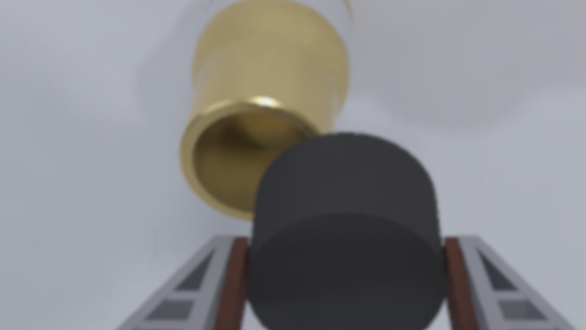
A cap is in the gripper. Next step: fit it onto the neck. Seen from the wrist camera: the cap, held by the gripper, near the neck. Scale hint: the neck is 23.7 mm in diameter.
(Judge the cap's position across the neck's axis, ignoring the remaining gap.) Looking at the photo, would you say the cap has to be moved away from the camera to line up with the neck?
No

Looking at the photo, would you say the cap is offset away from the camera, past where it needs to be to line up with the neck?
Yes

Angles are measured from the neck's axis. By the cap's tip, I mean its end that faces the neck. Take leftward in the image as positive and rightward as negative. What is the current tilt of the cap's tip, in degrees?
2.0°

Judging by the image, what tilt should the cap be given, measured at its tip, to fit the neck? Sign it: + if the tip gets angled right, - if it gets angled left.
2.0°

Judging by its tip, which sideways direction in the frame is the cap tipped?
Left

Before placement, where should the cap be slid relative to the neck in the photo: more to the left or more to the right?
It should be slid more to the left.

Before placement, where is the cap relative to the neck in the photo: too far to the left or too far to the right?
It's too far to the right.

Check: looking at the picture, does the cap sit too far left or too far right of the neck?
Too far right
